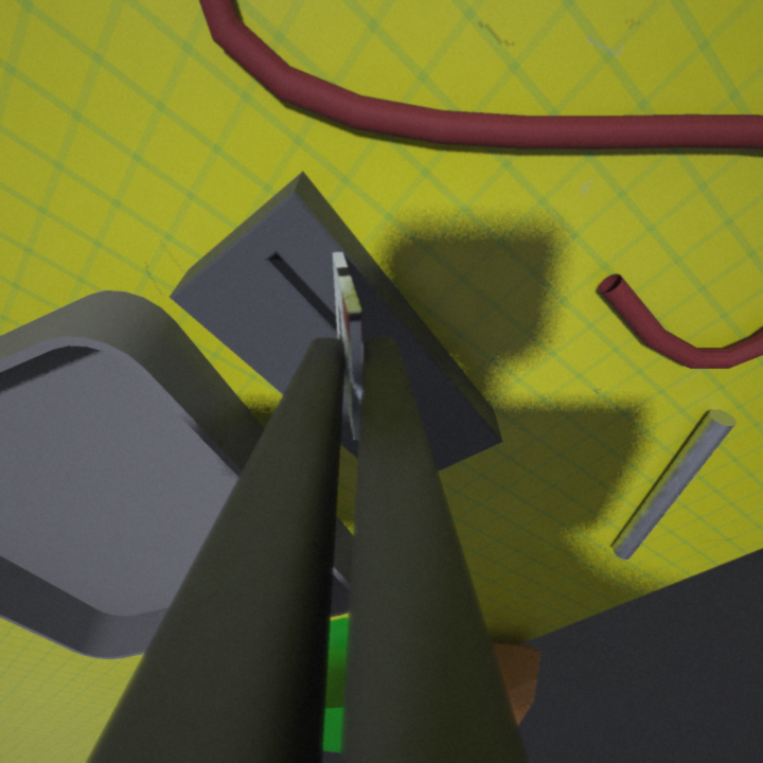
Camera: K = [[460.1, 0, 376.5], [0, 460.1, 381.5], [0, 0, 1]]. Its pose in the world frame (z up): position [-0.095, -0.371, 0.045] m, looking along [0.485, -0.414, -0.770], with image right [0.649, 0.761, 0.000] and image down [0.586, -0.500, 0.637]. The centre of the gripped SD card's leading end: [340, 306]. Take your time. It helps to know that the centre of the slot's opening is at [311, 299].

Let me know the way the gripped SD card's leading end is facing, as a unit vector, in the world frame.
[0.01, -0.21, -0.98]

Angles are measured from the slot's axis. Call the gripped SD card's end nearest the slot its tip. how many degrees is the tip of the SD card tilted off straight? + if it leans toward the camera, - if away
-10°

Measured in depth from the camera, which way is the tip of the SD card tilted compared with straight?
Away from the camera

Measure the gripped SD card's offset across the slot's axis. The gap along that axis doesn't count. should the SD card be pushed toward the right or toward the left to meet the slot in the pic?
toward the left

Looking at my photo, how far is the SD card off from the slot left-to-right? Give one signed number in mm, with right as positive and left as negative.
+6.6 mm

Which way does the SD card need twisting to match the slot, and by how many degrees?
Counterclockwise, 37°

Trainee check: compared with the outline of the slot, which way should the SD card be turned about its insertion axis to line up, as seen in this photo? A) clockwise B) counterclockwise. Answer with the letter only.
B

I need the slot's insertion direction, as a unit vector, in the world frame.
[0.00, 0.00, -1.00]

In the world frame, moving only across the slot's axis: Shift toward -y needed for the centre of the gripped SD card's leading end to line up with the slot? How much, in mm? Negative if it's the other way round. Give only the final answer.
4.5

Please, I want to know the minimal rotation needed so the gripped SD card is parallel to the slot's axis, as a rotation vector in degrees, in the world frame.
[12, 1, 0]
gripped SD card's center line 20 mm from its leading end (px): [349, 347]
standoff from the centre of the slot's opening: 2.0 mm
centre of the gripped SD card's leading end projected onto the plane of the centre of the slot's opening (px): [341, 302]
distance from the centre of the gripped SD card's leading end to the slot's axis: 6.6 mm
